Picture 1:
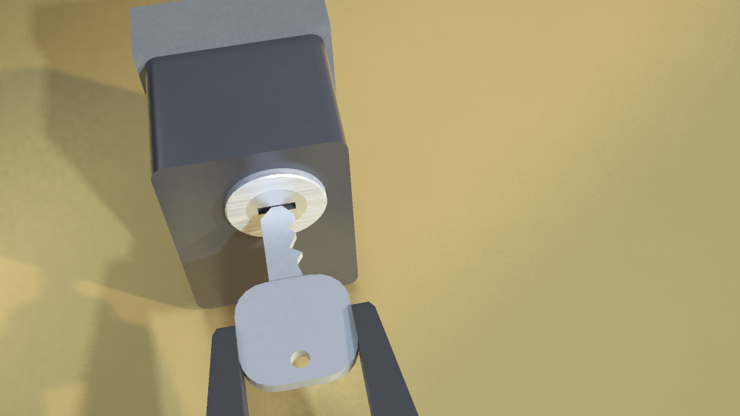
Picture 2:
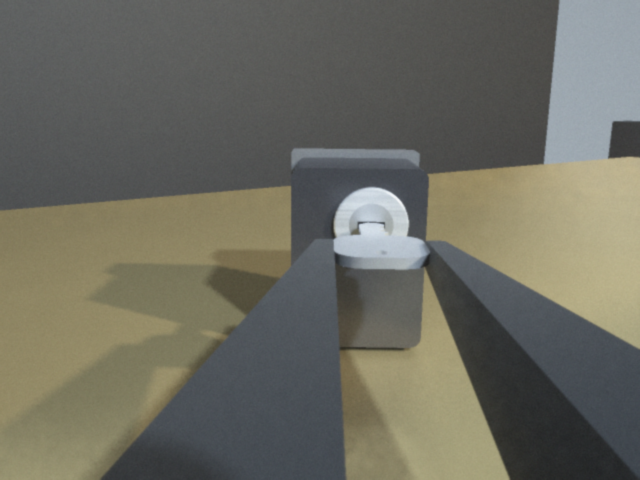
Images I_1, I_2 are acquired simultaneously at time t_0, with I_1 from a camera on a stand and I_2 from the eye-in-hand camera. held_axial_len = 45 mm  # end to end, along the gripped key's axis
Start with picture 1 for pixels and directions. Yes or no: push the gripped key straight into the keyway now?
Yes. It's lined up and straight, so guide it straight in.
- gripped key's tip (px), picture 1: (277, 208)
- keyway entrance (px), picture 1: (276, 208)
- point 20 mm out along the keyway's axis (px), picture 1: (288, 280)
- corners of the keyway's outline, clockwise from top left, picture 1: (257, 208), (295, 202), (296, 208), (258, 214)
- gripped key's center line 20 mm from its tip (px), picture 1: (288, 280)
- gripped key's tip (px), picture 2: (371, 225)
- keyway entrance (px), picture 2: (371, 225)
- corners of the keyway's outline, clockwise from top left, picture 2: (357, 221), (385, 221), (384, 229), (357, 229)
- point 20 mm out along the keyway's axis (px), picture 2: (376, 239)
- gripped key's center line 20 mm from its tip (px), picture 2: (376, 240)
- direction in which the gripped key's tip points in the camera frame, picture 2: [0.01, -0.23, 0.97]
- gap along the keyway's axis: 0.2 mm
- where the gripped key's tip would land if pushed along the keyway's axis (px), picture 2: (371, 225)
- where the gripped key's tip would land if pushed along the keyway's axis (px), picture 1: (277, 208)

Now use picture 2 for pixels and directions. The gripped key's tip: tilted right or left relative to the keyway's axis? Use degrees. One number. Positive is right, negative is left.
0.0

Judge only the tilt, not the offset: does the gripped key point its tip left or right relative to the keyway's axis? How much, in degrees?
0.0°

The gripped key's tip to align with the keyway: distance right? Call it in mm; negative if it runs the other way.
0.0
